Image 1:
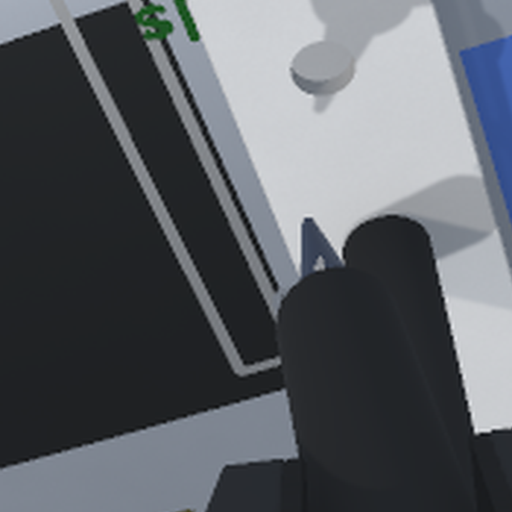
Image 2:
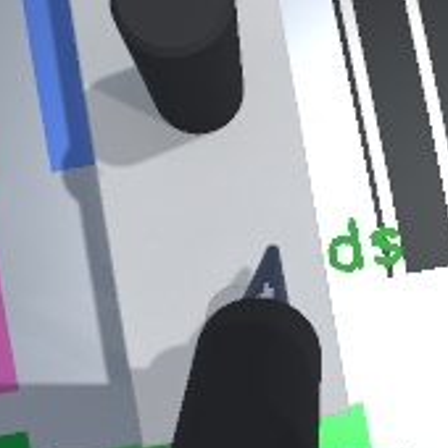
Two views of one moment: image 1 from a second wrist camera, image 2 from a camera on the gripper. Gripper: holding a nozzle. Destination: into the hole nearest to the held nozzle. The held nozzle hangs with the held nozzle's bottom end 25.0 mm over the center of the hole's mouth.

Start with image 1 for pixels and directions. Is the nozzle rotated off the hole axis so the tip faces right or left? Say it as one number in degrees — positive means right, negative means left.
-3
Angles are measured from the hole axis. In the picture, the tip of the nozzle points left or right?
left
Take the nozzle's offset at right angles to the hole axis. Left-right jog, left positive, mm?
-6.1 mm
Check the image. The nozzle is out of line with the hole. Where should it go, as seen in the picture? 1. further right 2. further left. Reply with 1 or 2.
1
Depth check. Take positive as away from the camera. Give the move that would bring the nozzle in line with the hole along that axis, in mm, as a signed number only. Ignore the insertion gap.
-9.8
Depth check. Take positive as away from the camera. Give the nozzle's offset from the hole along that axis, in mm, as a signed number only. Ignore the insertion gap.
+9.8
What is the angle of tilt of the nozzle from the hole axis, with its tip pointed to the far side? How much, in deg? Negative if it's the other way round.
22
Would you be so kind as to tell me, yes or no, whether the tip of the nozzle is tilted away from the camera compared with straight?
Yes
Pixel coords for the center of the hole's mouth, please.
[323, 68]
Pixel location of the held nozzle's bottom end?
[308, 223]
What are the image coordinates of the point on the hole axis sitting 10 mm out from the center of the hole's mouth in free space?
[329, 105]
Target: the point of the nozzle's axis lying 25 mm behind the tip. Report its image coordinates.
[324, 280]
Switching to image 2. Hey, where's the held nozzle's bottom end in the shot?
[272, 250]
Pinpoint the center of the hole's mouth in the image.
[236, 316]
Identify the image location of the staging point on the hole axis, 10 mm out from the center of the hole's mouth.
[235, 316]
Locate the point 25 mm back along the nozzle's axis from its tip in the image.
[264, 308]
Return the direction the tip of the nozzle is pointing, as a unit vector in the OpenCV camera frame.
[0.07, -0.32, 0.95]
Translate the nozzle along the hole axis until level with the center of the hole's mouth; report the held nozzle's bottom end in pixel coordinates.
[272, 258]
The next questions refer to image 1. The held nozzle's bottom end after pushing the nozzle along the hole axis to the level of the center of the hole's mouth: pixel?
[293, 124]
